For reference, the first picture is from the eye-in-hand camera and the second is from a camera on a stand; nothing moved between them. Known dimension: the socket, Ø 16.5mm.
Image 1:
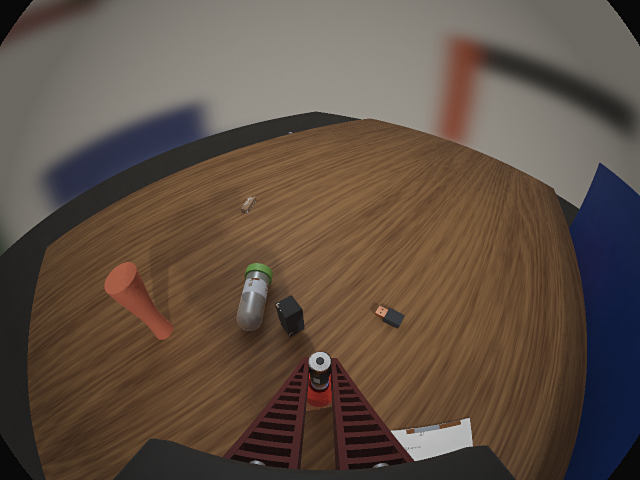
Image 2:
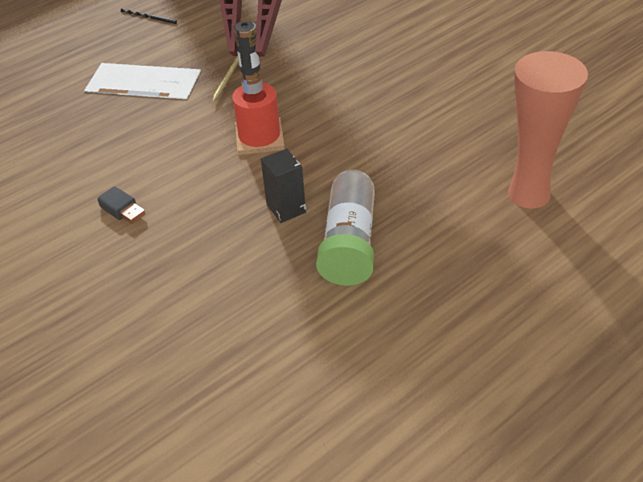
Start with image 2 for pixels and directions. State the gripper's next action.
It's lined up and straight, so slide it straight in.
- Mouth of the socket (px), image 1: [319, 383]
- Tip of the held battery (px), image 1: [319, 381]
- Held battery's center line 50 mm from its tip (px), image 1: [320, 361]
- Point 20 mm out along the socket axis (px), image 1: [319, 376]
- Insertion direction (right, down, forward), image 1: [0.00, 0.76, 0.65]
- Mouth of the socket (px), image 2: [254, 95]
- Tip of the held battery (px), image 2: [252, 88]
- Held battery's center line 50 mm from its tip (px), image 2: [244, 26]
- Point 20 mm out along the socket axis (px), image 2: [251, 71]
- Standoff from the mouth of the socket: 6 mm
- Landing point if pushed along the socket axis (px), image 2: [253, 95]
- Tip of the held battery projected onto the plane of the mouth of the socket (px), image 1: [319, 383]
